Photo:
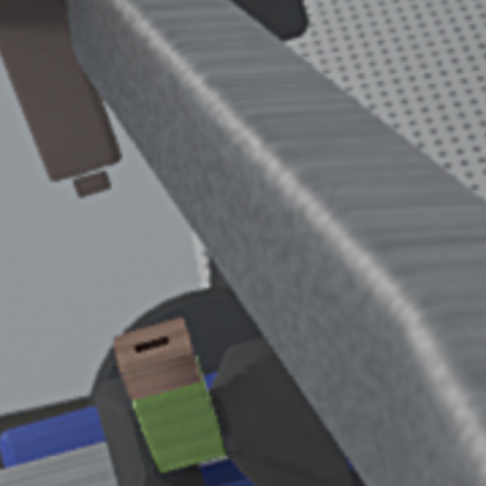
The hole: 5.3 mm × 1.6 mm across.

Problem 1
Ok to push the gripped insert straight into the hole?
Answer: Yes. It's lined up and straight, so guide it straight in.
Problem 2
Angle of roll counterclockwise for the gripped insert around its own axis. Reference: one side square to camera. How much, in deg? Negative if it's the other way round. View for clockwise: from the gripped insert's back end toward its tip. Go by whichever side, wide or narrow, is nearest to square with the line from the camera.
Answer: -5
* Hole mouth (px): (151, 344)
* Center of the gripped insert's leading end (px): (95, 191)
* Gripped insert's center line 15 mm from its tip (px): (62, 103)
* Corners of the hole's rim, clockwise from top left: (133, 345), (168, 335), (170, 343), (134, 353)
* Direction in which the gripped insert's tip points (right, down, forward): [0.32, 0.79, 0.52]
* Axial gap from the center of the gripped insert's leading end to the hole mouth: 29.6 mm
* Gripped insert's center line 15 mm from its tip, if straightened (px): (62, 103)
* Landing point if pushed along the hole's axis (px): (150, 343)
